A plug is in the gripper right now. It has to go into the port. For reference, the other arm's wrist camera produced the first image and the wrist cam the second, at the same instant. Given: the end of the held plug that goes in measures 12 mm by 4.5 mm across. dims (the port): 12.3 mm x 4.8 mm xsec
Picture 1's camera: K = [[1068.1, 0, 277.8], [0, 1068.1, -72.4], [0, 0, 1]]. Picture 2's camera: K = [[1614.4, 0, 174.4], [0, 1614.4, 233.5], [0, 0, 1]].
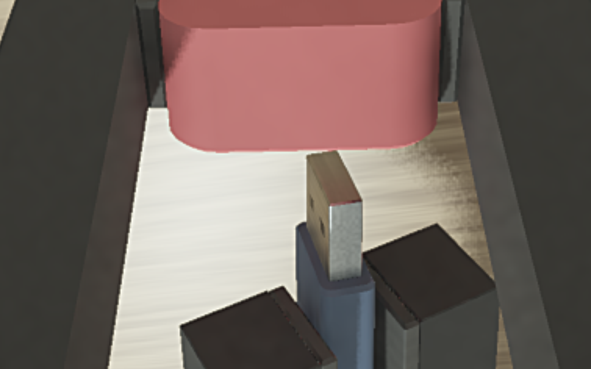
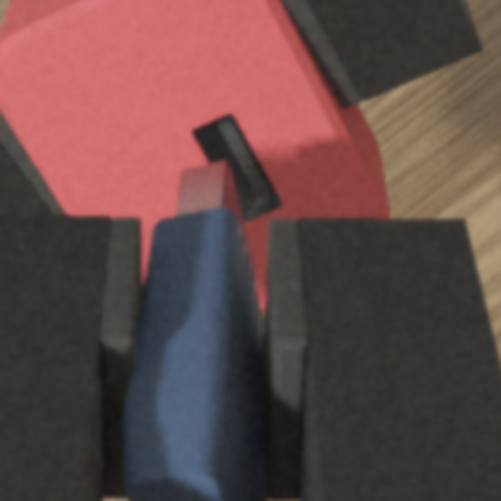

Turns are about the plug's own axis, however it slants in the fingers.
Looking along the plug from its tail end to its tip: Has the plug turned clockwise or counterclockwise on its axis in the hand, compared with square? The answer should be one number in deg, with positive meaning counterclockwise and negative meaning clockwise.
14.1
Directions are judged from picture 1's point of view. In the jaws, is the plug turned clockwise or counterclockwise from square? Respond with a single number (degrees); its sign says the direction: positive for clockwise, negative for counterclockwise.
14.1
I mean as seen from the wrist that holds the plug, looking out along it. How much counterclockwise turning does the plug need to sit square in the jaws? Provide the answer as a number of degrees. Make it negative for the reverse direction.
-14.1
